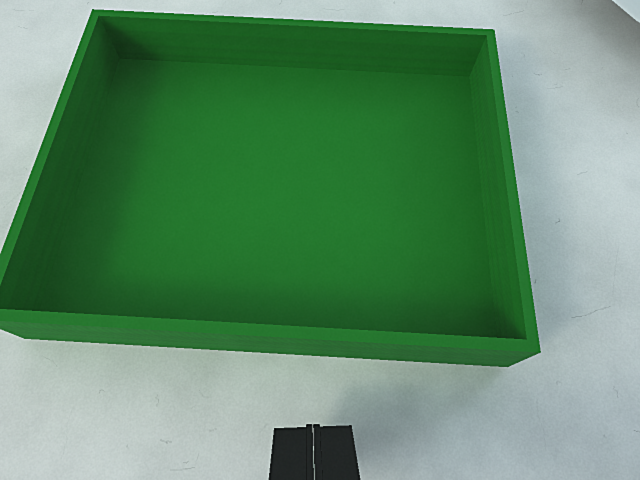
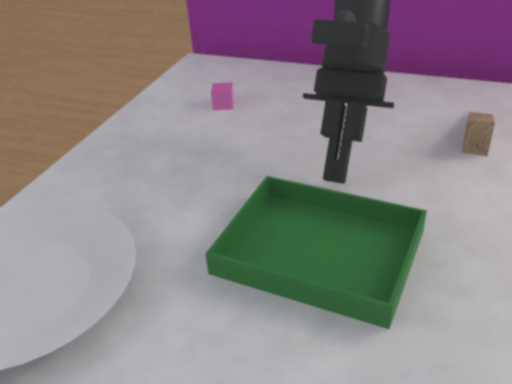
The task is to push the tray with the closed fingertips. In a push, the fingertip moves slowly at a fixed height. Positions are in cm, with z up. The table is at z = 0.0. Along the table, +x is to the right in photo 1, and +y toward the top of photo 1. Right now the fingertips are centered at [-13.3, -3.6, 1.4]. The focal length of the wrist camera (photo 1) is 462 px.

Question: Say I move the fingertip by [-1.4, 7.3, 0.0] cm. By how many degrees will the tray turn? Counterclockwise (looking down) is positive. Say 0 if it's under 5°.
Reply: 0
